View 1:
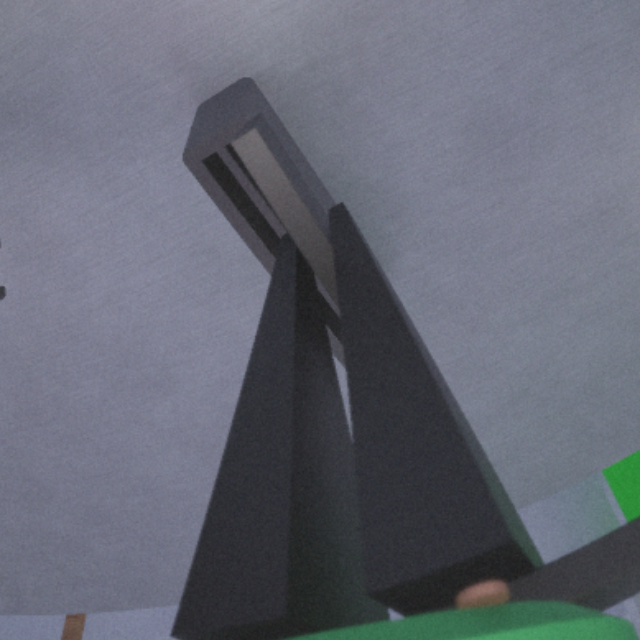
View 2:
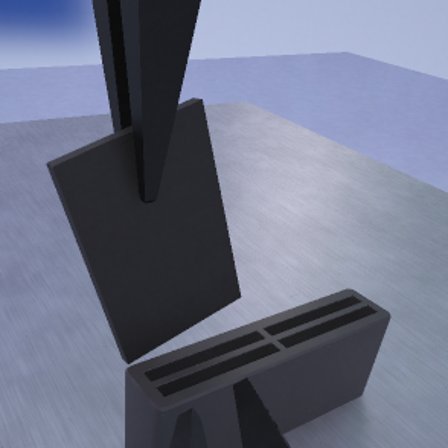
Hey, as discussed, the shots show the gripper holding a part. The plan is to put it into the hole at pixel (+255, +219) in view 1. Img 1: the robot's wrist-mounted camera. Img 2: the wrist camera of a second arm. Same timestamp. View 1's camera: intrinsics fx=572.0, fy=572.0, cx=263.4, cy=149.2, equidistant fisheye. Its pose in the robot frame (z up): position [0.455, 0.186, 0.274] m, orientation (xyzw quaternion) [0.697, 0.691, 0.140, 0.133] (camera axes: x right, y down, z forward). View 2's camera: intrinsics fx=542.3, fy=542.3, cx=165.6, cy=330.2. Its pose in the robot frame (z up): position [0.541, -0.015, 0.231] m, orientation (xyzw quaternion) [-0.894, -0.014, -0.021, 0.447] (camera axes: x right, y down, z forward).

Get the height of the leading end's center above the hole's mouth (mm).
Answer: 10 mm
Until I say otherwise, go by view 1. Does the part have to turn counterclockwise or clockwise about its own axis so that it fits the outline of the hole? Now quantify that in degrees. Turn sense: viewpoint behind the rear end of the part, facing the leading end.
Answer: 0°
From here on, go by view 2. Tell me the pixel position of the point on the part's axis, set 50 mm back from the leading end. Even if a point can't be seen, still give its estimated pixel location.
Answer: x=158, y=240
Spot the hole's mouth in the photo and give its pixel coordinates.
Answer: x=221, y=367
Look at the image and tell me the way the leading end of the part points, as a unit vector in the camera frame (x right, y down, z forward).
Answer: [0.24, 0.77, 0.59]
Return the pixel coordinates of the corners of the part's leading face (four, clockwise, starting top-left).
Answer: x=122, y=358, x=233, y=292, x=241, y=297, x=128, y=365
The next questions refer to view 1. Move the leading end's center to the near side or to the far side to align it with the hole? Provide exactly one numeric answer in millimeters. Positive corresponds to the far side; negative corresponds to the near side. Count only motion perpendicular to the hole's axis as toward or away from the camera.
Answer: 17
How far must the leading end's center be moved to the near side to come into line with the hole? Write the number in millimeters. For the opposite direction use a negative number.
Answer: -17
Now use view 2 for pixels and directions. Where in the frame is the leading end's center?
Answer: x=183, y=327
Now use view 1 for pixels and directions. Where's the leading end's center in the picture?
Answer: x=300, y=189
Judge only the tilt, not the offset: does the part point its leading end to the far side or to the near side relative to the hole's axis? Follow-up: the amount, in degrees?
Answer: far side, 17°
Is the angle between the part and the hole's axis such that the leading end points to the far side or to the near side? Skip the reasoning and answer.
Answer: far side
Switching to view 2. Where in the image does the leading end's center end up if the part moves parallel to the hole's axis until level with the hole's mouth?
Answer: x=182, y=342
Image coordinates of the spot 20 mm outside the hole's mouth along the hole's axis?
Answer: x=226, y=334
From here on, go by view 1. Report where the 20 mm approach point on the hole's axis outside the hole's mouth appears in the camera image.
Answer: x=255, y=243
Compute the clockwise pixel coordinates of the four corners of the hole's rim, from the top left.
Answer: x=201, y=161, x=216, y=152, x=304, y=271, x=290, y=278
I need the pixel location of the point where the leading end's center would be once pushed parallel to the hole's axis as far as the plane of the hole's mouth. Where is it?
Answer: x=299, y=179
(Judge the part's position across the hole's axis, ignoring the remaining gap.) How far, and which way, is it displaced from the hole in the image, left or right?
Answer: 20 mm right
